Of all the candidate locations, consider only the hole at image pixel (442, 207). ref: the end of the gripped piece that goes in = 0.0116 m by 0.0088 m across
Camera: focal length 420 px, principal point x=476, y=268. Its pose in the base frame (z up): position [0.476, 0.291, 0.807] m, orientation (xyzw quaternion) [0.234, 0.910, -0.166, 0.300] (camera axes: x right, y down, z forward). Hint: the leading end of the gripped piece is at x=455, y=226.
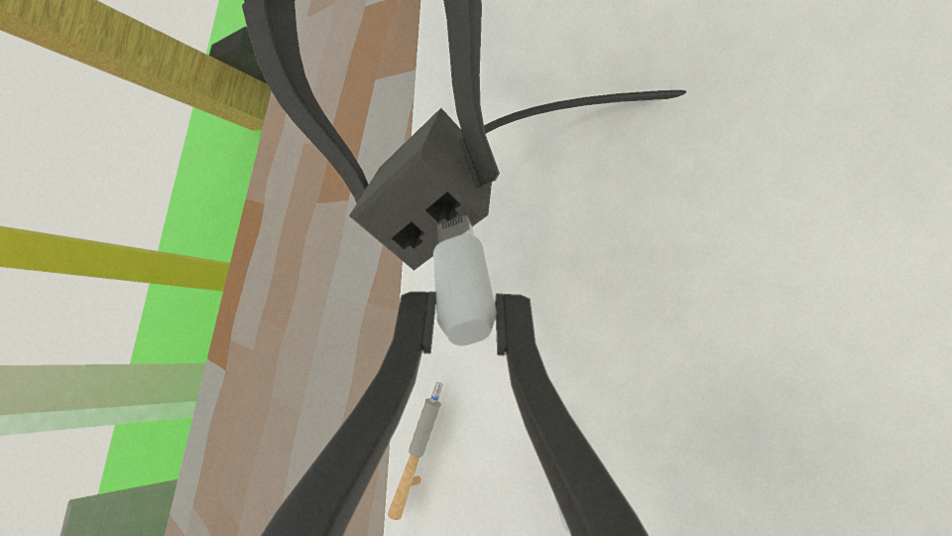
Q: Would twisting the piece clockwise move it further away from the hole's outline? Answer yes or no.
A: Yes
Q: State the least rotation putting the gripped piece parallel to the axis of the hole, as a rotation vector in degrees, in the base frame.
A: [9, 3, -5]
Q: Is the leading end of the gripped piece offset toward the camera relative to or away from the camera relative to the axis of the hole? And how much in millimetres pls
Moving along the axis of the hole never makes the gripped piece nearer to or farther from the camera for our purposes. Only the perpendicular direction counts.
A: 3.6 mm away
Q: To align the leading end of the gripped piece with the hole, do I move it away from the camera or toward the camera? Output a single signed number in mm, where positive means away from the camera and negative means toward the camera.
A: -3.6
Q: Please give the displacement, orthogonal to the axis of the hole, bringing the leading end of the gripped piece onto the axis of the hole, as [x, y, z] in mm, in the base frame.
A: [0.0, -3.9, 5.9]
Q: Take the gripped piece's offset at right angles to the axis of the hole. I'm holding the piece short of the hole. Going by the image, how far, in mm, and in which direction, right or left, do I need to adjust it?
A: 6.1 mm, left
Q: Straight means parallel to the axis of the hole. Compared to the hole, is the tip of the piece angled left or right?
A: Left.
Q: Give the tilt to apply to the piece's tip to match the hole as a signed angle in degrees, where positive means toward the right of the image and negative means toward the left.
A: +11°
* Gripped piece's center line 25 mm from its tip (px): x=460, y=270
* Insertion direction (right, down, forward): [0.08, -0.60, 0.79]
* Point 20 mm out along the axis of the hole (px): x=434, y=236
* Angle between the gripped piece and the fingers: 7°
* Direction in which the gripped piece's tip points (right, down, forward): [-0.11, -0.63, 0.76]
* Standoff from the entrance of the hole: 5.0 mm
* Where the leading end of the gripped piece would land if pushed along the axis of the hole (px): x=456, y=219
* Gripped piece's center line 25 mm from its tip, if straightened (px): x=445, y=267
